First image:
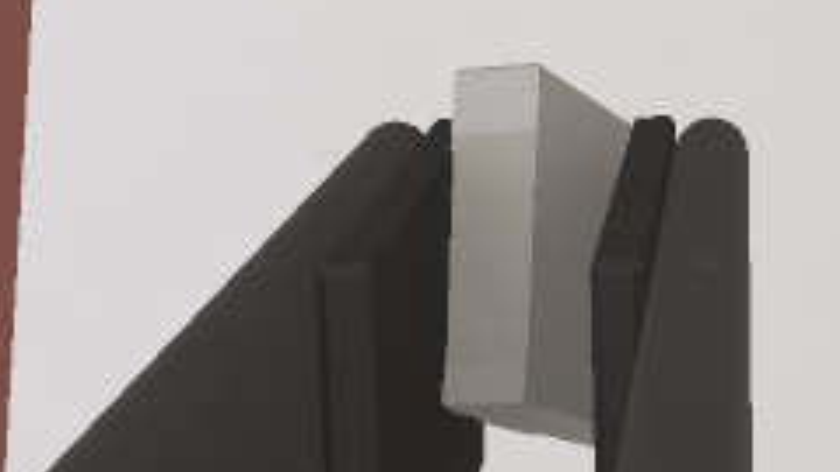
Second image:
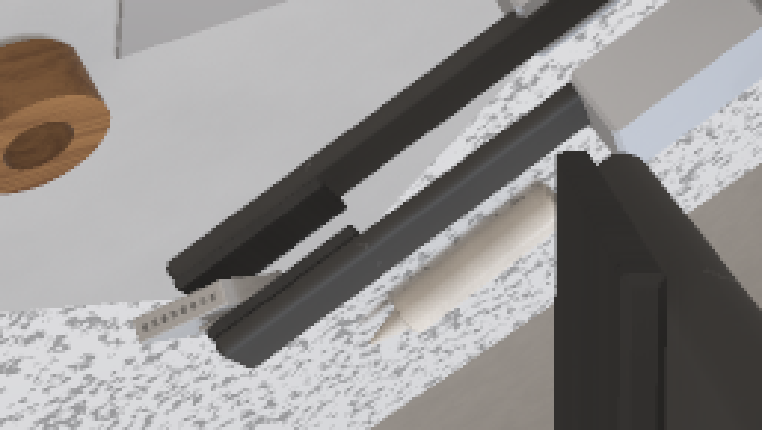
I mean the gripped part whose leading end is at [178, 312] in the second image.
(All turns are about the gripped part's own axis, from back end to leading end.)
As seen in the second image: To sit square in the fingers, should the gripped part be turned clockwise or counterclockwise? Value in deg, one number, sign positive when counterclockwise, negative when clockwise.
18

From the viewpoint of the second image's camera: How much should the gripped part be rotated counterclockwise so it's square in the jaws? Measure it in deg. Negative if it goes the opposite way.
18

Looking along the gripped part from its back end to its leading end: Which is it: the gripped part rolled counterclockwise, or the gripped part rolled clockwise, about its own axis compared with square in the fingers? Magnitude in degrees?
18° counterclockwise
